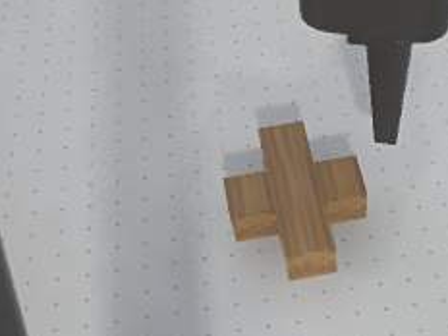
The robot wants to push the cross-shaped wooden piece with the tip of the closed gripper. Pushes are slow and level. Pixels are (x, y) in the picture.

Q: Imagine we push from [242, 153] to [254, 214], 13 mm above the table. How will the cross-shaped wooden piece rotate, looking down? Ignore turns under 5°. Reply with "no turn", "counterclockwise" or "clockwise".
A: counterclockwise
